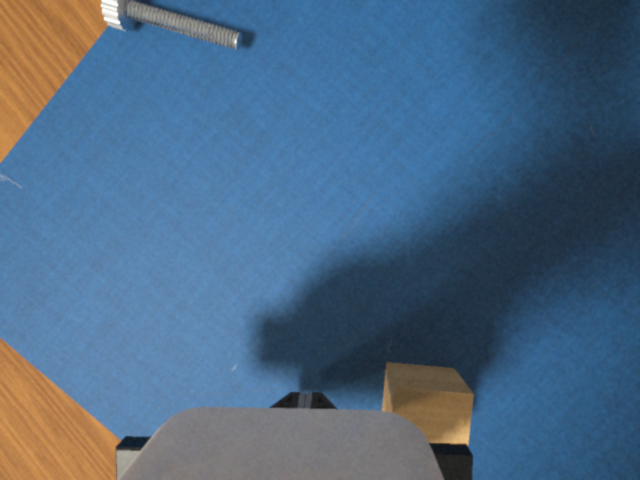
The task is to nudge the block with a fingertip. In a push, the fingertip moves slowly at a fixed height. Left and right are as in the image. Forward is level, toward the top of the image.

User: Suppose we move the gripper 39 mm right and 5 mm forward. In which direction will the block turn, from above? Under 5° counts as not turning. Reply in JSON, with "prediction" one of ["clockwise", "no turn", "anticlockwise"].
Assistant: {"prediction": "clockwise"}
